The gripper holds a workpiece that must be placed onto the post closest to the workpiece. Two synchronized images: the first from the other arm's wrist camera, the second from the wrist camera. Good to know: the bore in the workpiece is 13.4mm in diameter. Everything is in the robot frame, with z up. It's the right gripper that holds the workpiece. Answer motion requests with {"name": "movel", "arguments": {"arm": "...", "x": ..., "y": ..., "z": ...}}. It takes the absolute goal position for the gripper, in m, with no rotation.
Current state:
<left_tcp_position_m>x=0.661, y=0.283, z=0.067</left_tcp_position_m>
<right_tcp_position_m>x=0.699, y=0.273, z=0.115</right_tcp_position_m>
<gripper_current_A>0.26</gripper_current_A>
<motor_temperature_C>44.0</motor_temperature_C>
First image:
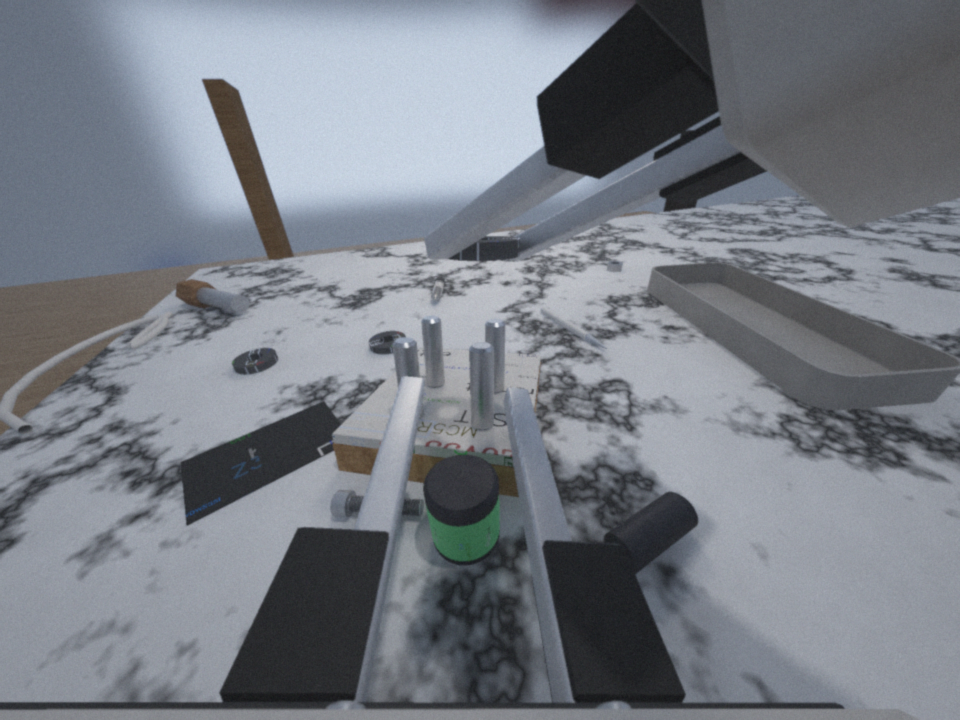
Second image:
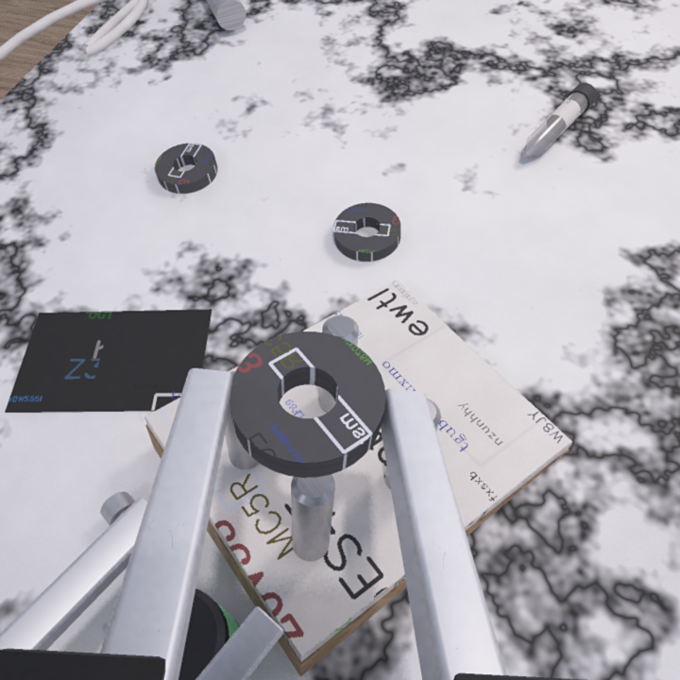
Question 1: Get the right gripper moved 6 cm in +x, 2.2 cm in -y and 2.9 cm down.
{"name": "movel", "arguments": {"arm": "right", "x": 0.759, "y": 0.251, "z": 0.086}}
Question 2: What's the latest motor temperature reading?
44.0 C
